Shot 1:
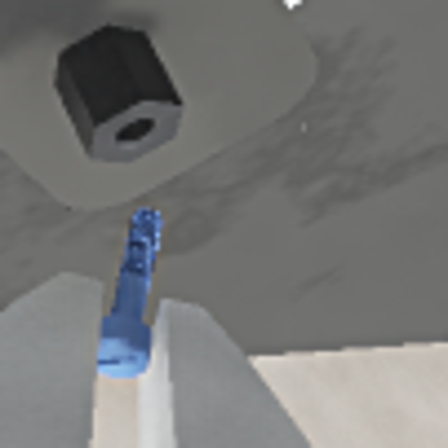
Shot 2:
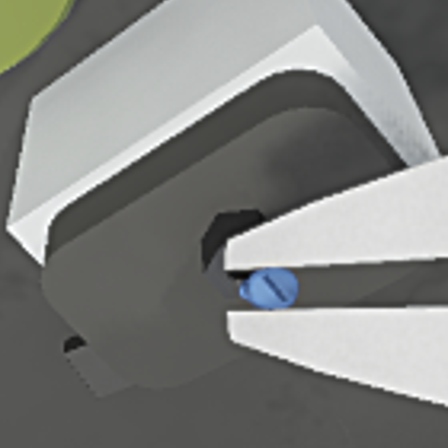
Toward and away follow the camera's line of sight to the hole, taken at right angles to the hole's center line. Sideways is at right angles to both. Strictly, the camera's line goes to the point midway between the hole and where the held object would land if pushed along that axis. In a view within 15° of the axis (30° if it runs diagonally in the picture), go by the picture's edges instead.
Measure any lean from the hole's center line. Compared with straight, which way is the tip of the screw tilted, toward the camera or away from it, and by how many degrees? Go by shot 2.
Away from the camera, 33°

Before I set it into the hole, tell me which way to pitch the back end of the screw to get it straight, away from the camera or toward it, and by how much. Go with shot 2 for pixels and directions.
Away from the camera by 33°

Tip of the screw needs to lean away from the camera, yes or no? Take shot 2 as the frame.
No

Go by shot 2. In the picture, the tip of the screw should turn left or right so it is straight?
right

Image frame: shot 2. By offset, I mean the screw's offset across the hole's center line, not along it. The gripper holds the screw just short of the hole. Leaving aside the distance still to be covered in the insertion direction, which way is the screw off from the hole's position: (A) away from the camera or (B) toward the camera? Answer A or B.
B
